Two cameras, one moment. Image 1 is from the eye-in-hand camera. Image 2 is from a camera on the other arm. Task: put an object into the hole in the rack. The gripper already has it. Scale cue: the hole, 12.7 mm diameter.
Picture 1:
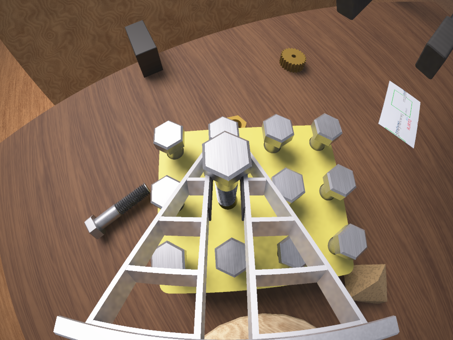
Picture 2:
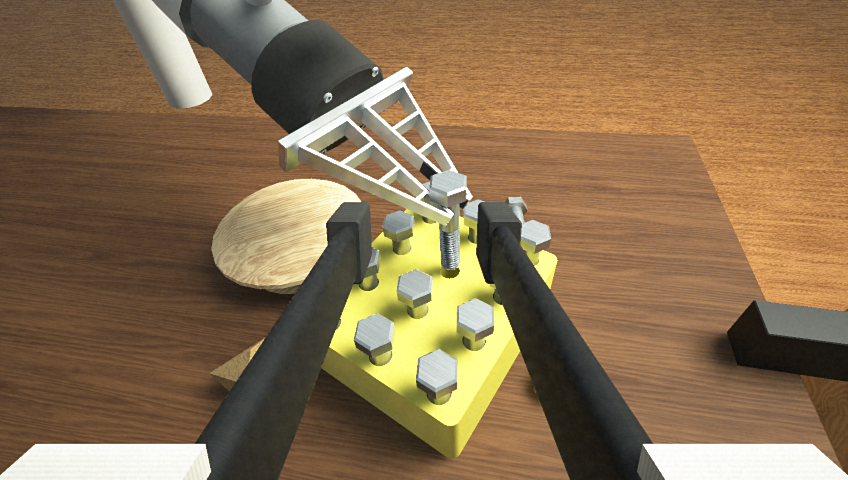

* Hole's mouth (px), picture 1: x=227, y=200
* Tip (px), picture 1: x=226, y=197
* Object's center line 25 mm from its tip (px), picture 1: x=226, y=185
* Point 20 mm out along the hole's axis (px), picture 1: x=227, y=191
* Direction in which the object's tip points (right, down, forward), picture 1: [0.00, 0.37, 0.93]
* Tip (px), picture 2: x=450, y=263
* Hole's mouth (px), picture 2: x=449, y=270
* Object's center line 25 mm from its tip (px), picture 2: x=449, y=234
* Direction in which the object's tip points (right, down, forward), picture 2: [0.06, 0.70, 0.72]
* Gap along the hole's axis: 0.65 cm
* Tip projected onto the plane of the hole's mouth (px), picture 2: x=450, y=270
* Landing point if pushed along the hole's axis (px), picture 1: x=226, y=200
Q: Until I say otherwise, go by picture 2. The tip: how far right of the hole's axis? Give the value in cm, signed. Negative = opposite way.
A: +0.05
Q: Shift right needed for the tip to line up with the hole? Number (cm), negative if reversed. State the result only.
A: -0.05
